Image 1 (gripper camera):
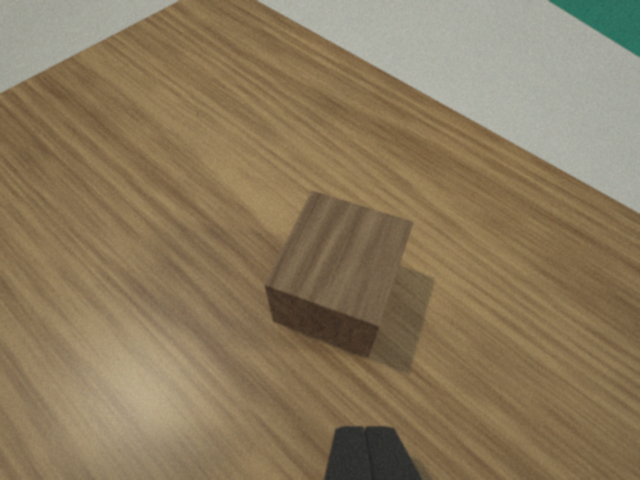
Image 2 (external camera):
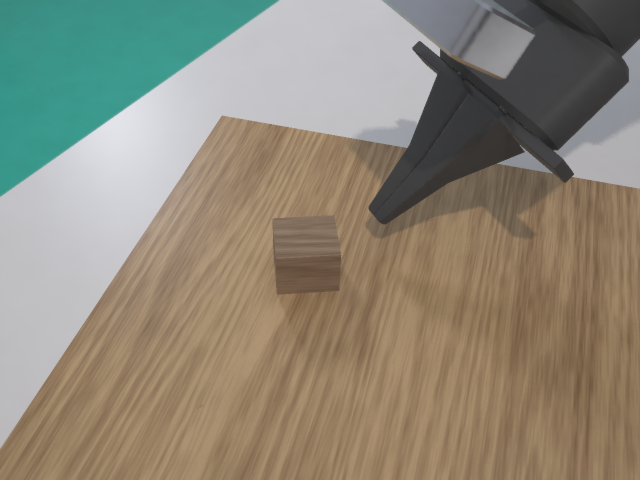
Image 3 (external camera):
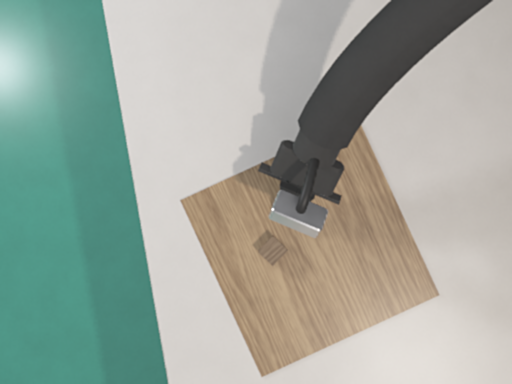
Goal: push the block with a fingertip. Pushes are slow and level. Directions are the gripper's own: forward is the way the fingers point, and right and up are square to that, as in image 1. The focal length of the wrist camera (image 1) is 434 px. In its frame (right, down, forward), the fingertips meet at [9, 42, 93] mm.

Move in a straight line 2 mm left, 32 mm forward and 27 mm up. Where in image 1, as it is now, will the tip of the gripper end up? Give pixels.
[347, 260]

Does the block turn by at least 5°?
Yes.
